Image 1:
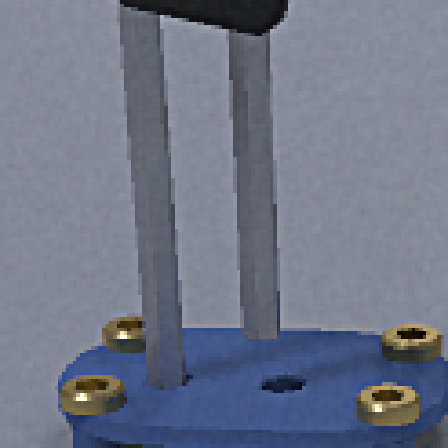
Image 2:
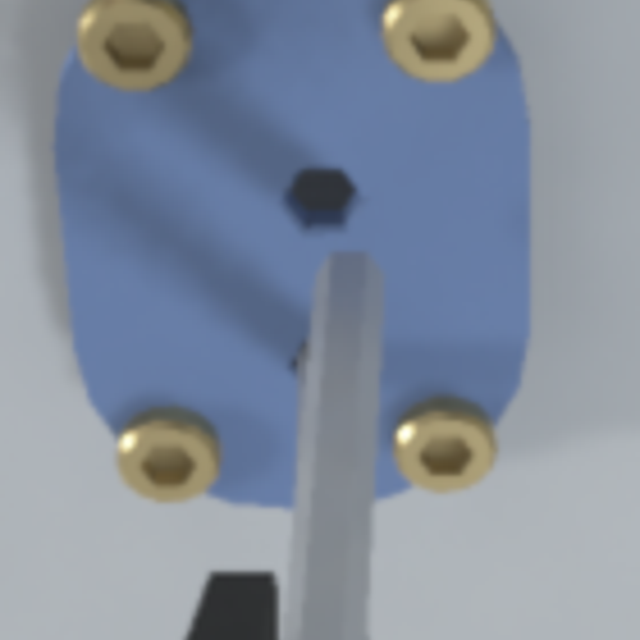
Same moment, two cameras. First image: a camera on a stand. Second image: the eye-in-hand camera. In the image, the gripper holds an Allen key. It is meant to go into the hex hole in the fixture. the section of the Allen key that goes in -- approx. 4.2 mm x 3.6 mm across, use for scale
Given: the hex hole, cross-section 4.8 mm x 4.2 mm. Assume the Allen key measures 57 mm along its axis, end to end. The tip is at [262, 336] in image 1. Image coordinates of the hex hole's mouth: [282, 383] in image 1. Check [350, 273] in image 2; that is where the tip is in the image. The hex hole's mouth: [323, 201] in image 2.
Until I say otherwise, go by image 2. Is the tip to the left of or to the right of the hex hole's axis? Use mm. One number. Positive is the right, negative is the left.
1.6

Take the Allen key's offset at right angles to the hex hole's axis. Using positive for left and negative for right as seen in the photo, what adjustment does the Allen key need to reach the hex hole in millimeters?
+1.6 mm

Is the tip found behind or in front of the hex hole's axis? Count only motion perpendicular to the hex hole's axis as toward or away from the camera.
behind

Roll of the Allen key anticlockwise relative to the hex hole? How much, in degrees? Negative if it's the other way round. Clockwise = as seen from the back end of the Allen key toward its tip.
0
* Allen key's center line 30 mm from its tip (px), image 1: [249, 45]
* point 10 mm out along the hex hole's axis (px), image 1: [277, 293]
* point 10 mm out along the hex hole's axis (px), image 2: [323, 292]
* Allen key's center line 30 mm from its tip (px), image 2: [327, 605]
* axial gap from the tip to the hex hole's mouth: 5.8 mm
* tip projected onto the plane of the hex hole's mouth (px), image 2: [349, 221]
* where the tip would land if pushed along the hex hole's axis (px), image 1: [265, 388]

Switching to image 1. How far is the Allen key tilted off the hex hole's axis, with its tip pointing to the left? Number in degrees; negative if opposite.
1
